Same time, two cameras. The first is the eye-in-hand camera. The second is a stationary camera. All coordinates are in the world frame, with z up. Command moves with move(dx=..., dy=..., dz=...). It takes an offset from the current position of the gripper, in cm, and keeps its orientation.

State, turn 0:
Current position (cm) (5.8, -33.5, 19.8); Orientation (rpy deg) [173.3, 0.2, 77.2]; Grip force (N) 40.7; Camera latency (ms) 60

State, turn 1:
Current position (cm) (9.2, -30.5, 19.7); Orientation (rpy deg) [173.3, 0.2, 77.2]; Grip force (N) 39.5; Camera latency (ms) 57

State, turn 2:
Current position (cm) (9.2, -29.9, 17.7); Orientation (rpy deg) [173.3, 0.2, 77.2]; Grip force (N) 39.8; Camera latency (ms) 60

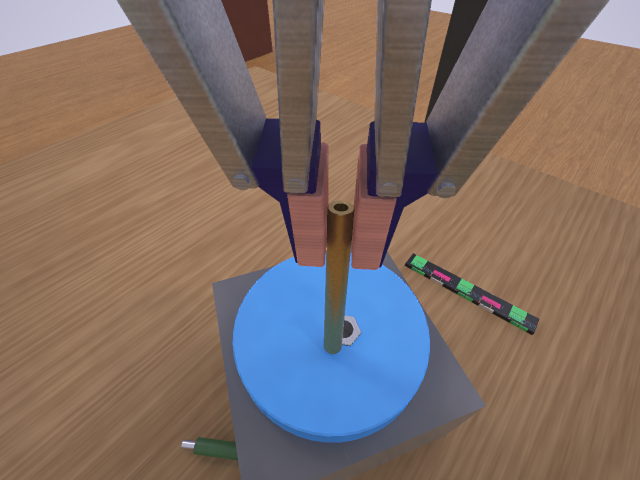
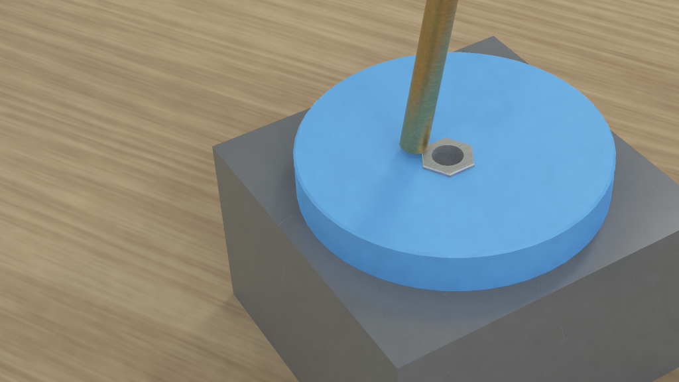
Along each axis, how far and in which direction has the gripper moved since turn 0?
(3.4, 3.6, -2.1)
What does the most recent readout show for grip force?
39.8 N
